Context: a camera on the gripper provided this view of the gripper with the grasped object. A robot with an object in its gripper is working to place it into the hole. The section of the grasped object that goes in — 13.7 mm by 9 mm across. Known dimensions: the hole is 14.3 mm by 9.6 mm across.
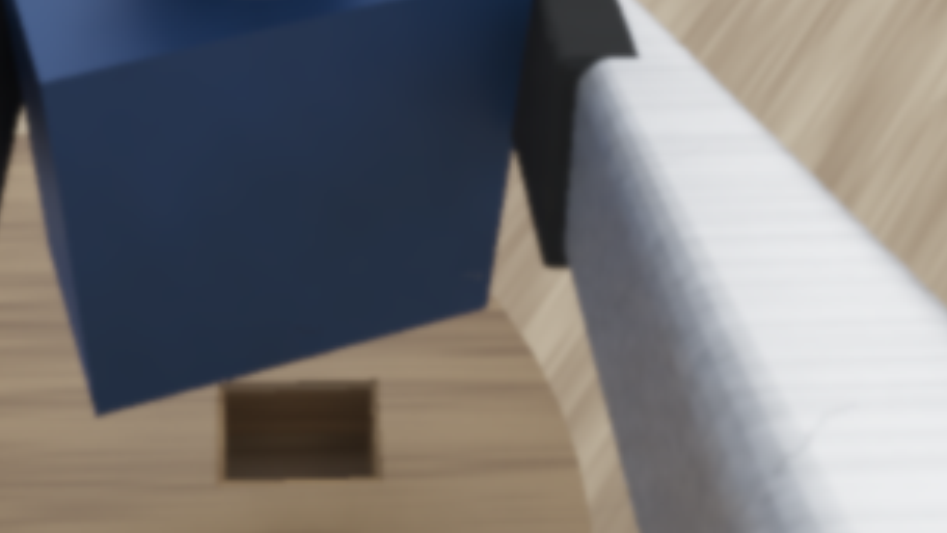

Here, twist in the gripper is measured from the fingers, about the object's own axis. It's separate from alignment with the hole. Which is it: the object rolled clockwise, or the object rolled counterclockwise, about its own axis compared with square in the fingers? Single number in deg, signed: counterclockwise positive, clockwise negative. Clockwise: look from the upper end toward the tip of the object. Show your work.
Across its tip, its midline runs from (215, 352) to (318, 324)
Square in the fingers, that would run from (213, 339) to (321, 337)
So it's rolled about 16° counterclockwise
Answer: 16
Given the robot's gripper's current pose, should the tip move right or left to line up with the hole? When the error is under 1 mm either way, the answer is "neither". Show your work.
Tip at (267, 338), hole at (299, 431)
Gap along the axis ≈ 17.7 mm
Pushed straight in, it lands at (268, 434)
Its miss has a component of 30.6 px left
Scale that way ≈ 10.54 px/mm
Offset = 30.6 / 10.54 = 2.9 mm
Answer: Right
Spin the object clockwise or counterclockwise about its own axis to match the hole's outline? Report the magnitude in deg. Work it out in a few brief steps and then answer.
Across its tip, its midline runs from (215, 352) to (318, 324)
Matched to the hole, that would run from (213, 339) to (321, 337)
So it's rolled about 16° counterclockwise
Answer: Clockwise, 16 degrees
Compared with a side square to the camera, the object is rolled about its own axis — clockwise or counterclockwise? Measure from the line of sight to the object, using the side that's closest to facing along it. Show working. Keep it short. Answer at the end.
Across its tip, its midline runs from (215, 352) to (318, 324)
Square to the camera, that would run from (213, 339) to (321, 337)
So it's rolled about 16° counterclockwise
Answer: Counterclockwise
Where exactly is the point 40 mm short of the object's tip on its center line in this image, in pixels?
(262, 46)
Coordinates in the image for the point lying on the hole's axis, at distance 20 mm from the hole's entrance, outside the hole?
(300, 321)
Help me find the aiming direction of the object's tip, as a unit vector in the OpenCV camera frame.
[-0.03, 0.62, 0.78]
